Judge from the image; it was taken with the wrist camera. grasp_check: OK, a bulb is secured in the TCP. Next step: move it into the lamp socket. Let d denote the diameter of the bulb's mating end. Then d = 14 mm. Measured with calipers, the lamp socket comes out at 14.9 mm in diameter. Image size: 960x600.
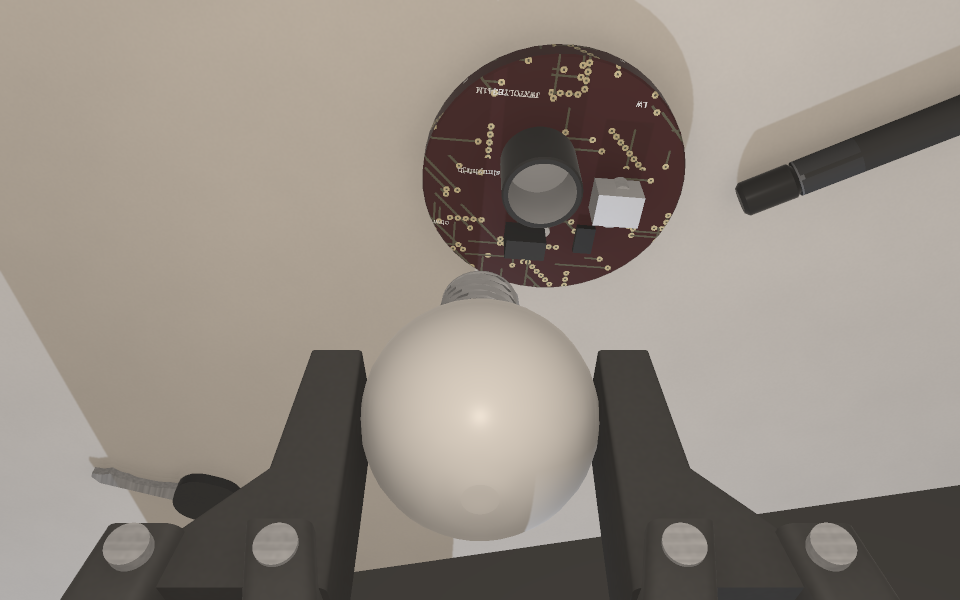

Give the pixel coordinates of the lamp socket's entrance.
[542, 194]
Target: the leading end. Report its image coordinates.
[479, 304]
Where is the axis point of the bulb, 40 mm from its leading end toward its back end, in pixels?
[480, 453]
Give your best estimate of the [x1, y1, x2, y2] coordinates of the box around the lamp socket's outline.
[508, 163, 576, 223]
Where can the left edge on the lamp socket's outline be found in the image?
[508, 197]
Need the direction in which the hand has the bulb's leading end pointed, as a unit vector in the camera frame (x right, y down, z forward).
[0.00, -0.46, 0.89]
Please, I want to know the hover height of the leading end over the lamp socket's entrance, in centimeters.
3.8 cm
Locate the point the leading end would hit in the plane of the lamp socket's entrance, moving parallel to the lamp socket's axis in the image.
[480, 194]
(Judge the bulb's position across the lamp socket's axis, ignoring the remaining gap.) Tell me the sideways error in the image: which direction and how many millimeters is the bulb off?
Left, 13 mm
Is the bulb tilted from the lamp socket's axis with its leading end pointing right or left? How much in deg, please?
left, 1 deg
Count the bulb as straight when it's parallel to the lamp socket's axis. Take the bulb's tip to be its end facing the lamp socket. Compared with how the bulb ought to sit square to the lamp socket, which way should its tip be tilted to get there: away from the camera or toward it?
Toward it
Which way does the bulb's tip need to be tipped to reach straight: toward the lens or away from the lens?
Toward the lens, by 11°.
